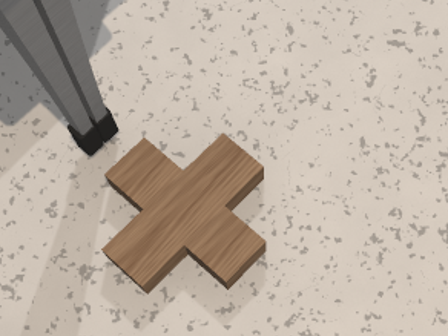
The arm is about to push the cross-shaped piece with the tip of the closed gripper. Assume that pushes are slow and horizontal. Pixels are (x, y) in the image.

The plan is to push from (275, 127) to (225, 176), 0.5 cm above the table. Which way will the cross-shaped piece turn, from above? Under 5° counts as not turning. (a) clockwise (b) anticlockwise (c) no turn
c
